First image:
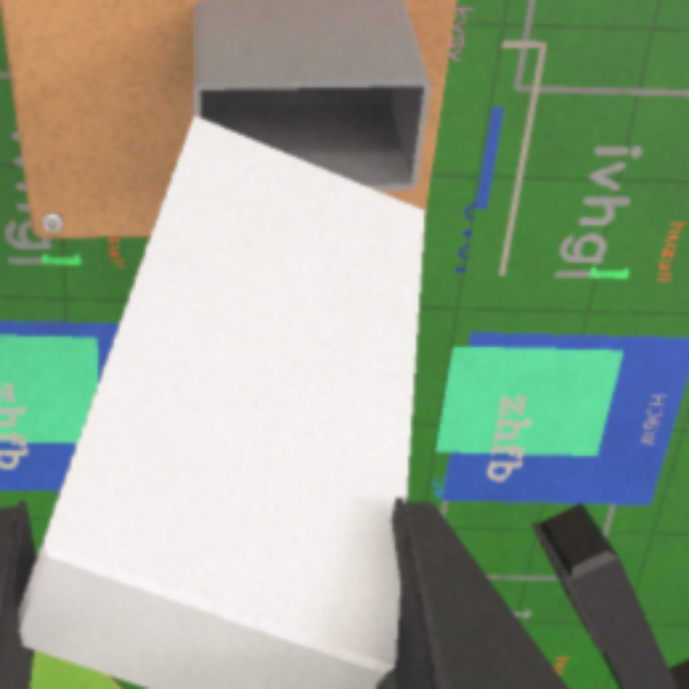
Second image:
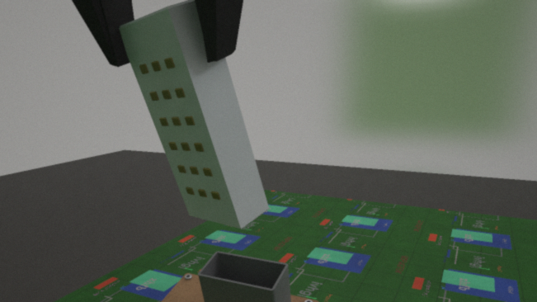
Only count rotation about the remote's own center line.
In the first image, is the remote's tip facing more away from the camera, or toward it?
Away
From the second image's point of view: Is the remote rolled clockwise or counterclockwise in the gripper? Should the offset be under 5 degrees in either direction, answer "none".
Clockwise
